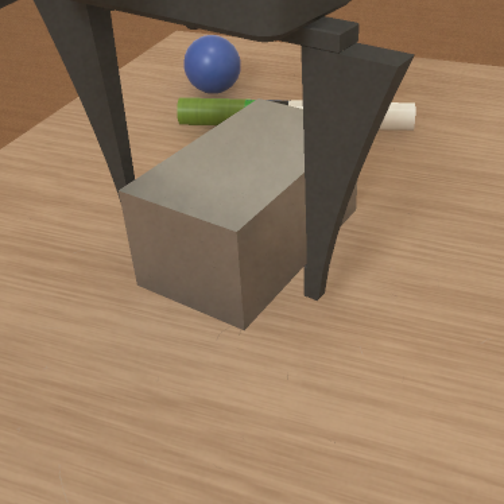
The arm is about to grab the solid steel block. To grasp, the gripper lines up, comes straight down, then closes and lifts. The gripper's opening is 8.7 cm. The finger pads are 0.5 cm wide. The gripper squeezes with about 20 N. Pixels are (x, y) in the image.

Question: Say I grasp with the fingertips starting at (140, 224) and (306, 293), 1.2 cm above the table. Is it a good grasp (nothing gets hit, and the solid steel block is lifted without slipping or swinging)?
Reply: No
